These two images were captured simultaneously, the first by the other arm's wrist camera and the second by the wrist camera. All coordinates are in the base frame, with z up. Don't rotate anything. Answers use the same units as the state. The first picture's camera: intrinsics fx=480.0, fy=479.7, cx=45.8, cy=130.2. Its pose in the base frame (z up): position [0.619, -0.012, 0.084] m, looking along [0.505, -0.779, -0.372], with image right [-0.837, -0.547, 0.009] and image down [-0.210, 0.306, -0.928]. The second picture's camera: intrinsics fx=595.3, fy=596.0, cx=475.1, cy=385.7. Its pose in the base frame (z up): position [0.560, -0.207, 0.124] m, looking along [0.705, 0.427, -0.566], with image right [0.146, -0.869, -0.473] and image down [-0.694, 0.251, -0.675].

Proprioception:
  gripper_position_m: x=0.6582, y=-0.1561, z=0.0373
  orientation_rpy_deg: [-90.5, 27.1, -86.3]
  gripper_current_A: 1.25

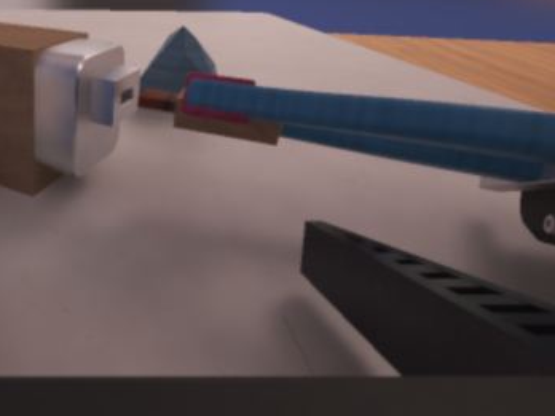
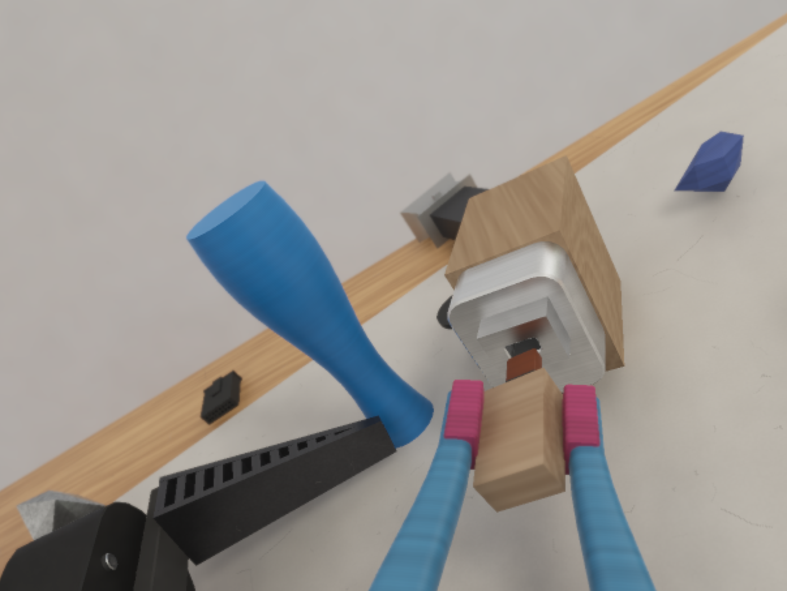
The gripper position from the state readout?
x=0.6582, y=-0.1561, z=0.0373

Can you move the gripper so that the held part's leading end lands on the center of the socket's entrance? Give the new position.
x=0.6629, y=-0.1551, z=0.0370

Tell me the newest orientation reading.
[-90.5, 27.1, -86.3]

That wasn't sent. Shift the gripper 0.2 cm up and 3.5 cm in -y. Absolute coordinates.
x=0.6582, y=-0.1911, z=0.0393
